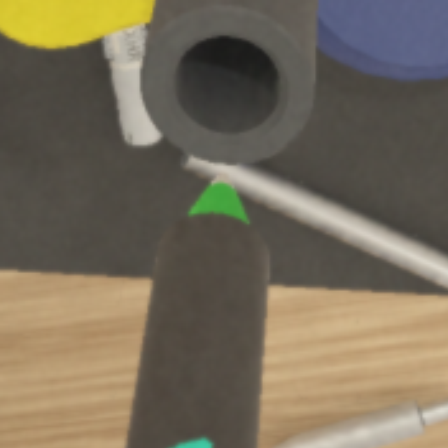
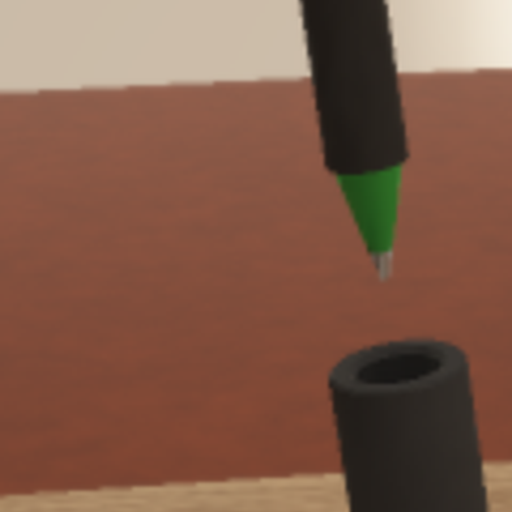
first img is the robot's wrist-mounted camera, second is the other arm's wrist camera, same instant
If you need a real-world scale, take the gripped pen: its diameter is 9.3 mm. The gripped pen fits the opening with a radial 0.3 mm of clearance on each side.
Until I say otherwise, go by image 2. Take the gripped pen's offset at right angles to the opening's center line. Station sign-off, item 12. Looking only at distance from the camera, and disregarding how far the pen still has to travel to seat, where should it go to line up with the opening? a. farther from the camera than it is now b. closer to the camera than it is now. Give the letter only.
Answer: a
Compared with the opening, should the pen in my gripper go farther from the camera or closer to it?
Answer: It should go farther from the camera.
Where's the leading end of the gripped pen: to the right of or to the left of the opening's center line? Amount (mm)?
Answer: 0.0 mm
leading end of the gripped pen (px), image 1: (223, 176)
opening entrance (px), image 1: (227, 89)
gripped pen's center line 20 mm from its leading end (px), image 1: (208, 304)
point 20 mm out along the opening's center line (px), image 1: (213, 203)
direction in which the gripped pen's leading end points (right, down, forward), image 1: [-0.01, -0.66, 0.75]
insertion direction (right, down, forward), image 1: [-0.01, -0.66, 0.75]
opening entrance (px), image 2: (397, 364)
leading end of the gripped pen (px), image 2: (384, 278)
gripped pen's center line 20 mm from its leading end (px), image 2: (359, 106)
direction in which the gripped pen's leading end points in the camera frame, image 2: [0.12, 0.93, 0.33]
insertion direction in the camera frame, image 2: [0.12, 0.93, 0.34]
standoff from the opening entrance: 11.4 mm
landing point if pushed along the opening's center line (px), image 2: (398, 372)
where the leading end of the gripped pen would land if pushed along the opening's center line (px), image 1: (230, 113)
